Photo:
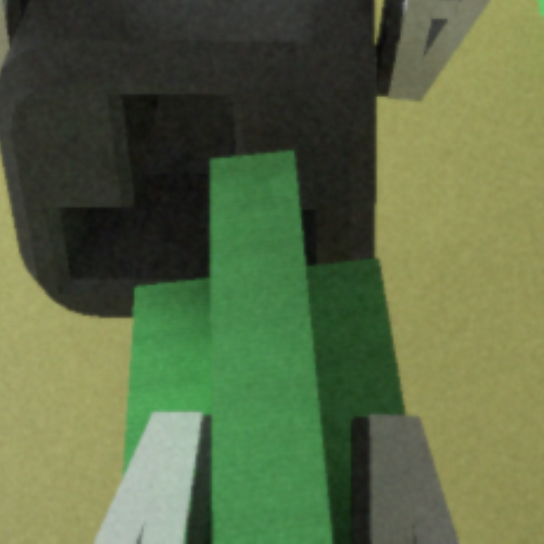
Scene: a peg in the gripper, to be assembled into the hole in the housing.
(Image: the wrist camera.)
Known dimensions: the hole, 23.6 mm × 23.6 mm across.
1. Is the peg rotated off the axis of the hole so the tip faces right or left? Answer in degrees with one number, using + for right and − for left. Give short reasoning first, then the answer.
Tip at (257, 245)
20 mm back along its center line: (271, 523)
If it were straight, that would be at (229, 526)
The difference has a component of 41.9 px right
At about 15.26 px/mm, that's 41.9 / 15.26 = 2.7 mm
Its rear end leans asin(2.7 / 20) = 8° that way, so its tip points left
Final answer: -8
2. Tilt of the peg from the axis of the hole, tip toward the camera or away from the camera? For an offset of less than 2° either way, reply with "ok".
ok
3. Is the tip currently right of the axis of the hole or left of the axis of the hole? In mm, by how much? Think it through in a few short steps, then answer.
Tip at (257, 245), hole at (184, 200)
Gap along the axis ≈ 5.9 mm
Pushed straight in, it lands at (263, 184)
Its miss has a component of 76.3 px right
Scale that way ≈ 11.22 px/mm
Offset = 76.3 / 11.22 = 6.8 mm
Final answer: Right, 6.8 mm
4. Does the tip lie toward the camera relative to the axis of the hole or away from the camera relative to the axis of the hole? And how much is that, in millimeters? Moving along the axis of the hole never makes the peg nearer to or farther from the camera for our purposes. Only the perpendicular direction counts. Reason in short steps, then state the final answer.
Tip at (257, 245), hole at (184, 200)
Gap along the axis ≈ 5.9 mm
Pushed straight in, it lands at (263, 184)
Its miss has a component of 25.6 px toward the camera
Scale that way ≈ 7.94 px/mm
Offset = 25.6 / 7.94 = 3.2 mm
Final answer: Toward, 3.2 mm
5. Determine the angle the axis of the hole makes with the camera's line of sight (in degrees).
52°
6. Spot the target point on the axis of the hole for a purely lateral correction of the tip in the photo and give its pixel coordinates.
(173, 261)
